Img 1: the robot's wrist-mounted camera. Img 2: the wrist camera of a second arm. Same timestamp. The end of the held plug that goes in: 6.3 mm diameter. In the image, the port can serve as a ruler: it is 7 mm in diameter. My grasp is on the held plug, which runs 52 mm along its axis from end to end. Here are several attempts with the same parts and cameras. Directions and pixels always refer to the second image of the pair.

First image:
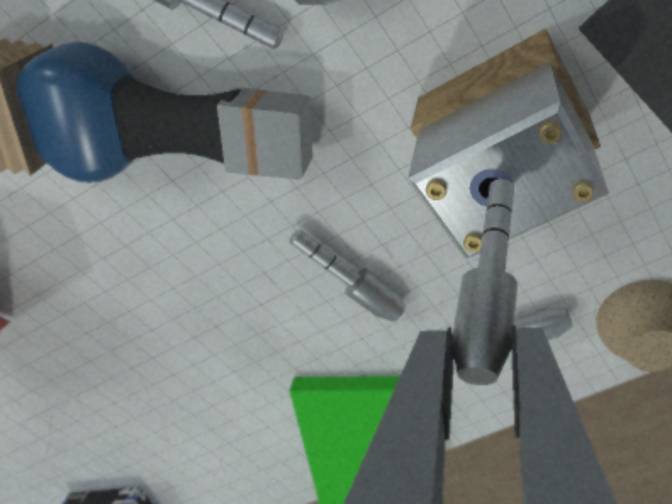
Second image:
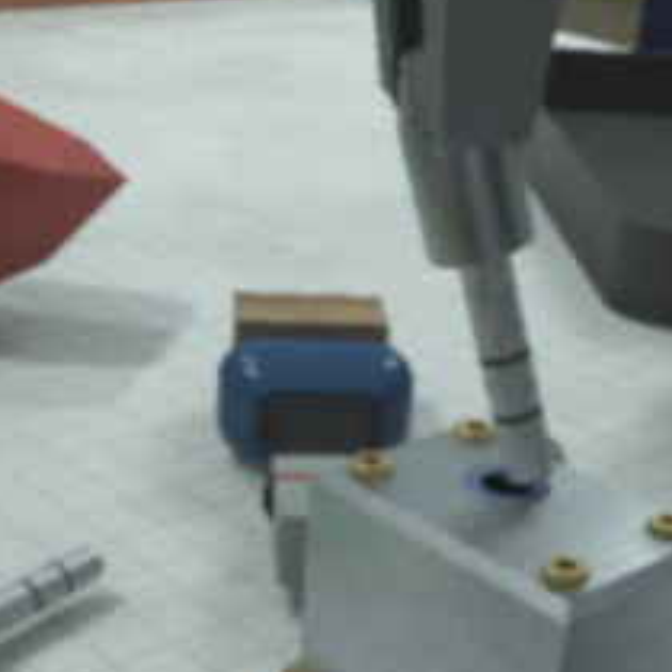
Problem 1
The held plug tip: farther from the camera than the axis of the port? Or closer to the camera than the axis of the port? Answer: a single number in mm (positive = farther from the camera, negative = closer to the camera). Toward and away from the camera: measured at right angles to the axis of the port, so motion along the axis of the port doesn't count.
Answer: -1.7
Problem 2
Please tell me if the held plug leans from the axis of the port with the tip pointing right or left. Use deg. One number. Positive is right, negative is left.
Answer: 19
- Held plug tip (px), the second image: (532, 478)
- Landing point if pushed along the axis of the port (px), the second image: (529, 493)

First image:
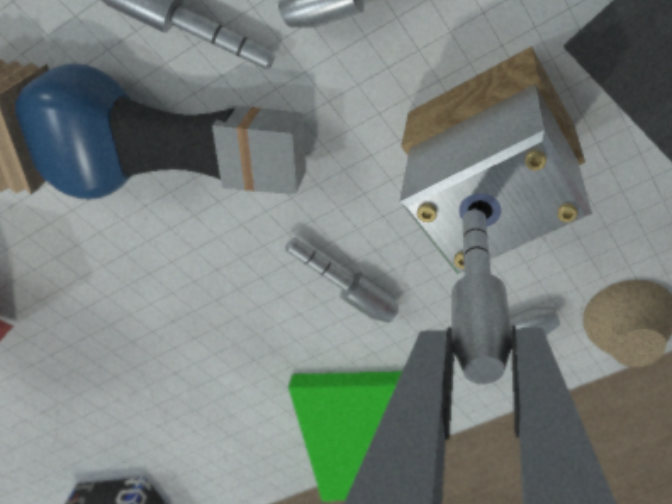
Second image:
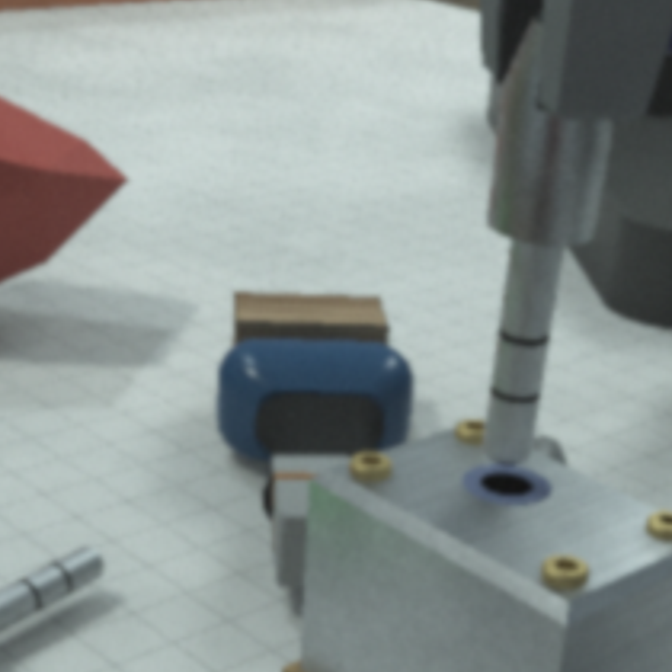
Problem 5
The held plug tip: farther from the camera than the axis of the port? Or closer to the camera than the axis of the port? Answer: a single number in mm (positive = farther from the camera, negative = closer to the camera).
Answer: 1.6
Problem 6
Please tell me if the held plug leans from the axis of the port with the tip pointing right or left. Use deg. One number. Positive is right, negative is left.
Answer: -1
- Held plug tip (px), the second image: (505, 457)
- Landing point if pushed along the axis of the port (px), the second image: (502, 478)
